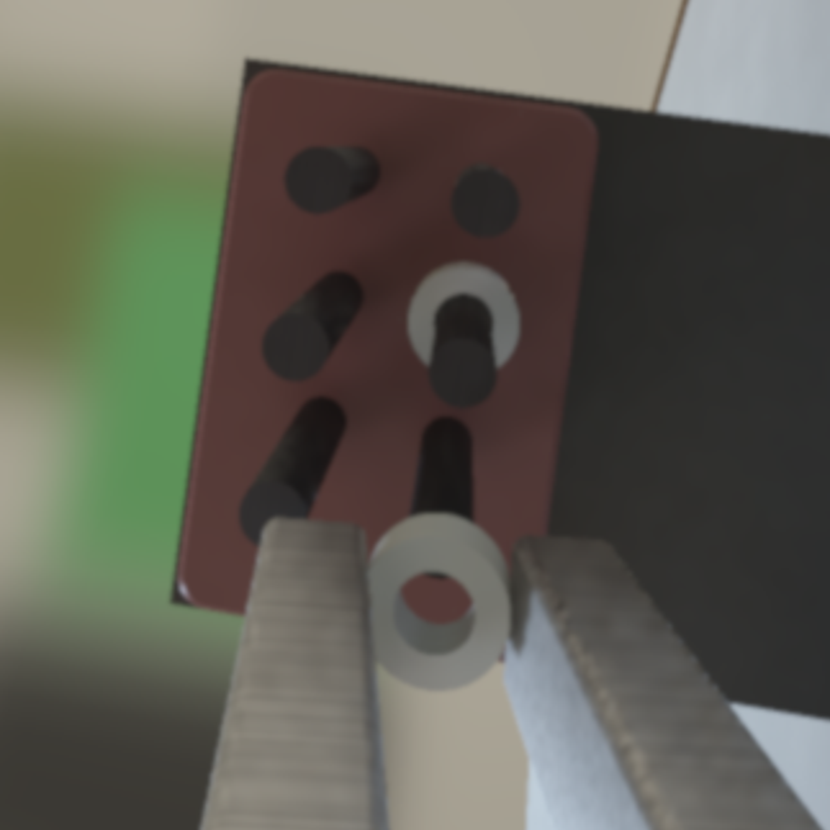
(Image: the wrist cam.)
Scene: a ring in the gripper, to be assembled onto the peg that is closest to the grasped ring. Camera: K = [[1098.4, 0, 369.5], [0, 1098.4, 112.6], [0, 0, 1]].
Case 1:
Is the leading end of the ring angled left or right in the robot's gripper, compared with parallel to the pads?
Right
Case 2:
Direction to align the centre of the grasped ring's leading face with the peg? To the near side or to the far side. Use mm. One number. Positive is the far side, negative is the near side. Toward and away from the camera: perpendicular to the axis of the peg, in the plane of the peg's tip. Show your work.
Leading end at [438, 584], peg at [439, 543]
Gap along the axis ≈ 0.4 mm
Pushed straight on, it lands at [438, 583]
Its miss has a component of 39.3 px to the far side
Scale that way ≈ 9.45 px/mm
Offset = 39.3 / 9.45 = 4.2 mm
=> -4.2
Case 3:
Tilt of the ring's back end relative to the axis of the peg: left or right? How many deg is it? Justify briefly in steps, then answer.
Leading end at [438, 584]
10 mm back along its center line: [432, 624]
If it were straight, that would be at [435, 625]
The difference has a component of 3.7 px left
At about 10.33 px/mm, that's 3.7 / 10.33 = 0.4 mm
Its back end leans asin(0.4 / 10) = 2° that way, so its leading end points right
=> Left, 2°
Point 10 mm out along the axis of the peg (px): [437, 580]
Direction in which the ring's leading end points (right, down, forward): [0.12, 0.04, 0.99]
